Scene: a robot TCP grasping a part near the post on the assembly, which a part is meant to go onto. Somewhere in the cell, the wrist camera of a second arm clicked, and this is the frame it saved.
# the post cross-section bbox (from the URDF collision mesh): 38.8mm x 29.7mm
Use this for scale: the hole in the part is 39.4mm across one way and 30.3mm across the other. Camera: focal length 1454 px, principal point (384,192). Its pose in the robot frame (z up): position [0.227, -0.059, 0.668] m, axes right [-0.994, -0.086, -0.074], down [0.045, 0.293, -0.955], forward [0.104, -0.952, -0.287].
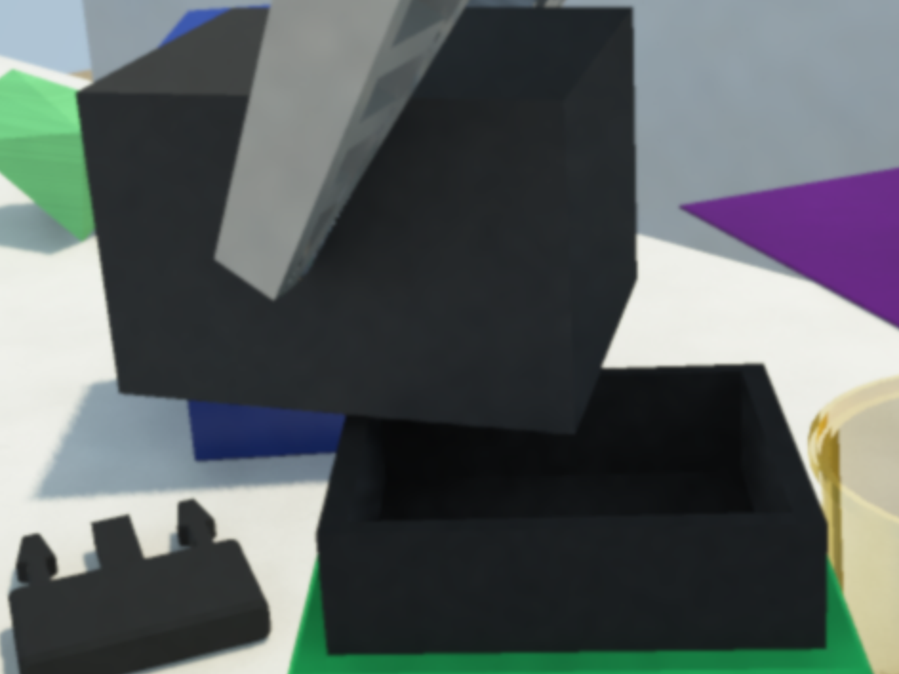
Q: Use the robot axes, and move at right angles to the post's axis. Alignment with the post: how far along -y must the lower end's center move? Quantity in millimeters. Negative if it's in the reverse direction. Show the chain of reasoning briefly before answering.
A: Move right ≈ 14.8 mm, along [-1.00, -0.06, 0.00]
Move farther from the camera ≈ -19.1 mm, along [0.06, -1.00, 0.00]
y: 14.8 × -0.06 + -19.1 × -1.0 = 18.2 mm
=> -18.2
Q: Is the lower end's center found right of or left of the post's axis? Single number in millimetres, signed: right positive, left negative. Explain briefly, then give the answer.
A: Lower end at (393,335), post at (561,440)
Gap along the axis ≈ 2.6 mm
Pushed straight on, it lands at (395,360)
Its miss has a component of 160.0 px left
Scale that way ≈ 10.84 px/mm
Offset = 160.0 / 10.84 = 14.8 mm
=> -14.8
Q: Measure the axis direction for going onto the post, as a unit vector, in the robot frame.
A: [0.00, 0.00, -1.00]
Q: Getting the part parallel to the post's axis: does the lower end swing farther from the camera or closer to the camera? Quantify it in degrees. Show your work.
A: If it were straight, the part would be seen about 68° from end-on
It's seen about 65° from end-on
Its upper end leans 68 - 65 = 3° closer to the camera, so its lower end points farther from the camera
=> Closer, 3 deg
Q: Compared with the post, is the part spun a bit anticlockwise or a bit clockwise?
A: clockwise
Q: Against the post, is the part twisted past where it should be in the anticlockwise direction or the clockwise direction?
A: clockwise
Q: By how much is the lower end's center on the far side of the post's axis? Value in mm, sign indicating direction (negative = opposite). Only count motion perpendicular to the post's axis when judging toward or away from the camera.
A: 19.1
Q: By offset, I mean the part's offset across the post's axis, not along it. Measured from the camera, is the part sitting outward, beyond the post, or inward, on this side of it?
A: Outward
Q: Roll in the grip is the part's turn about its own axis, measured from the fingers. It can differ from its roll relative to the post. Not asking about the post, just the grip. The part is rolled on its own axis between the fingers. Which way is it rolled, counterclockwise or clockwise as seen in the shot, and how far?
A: Counterclockwise, 3°
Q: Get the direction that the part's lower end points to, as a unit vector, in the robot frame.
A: [0.01, -0.04, -1.00]
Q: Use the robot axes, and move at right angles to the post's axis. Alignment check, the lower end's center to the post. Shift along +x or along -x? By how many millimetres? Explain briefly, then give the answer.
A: Move right ≈ 14.8 mm, along [-1.00, -0.06, 0.00]
Move farther from the camera ≈ -19.1 mm, along [0.06, -1.00, 0.00]
x: 14.8 × -1.0 + -19.1 × 0.06 = -15.9 mm
=> -x, 15.9 mm
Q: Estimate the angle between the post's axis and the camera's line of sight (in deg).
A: 63 deg
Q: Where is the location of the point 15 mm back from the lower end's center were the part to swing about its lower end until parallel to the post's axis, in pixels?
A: (382,190)
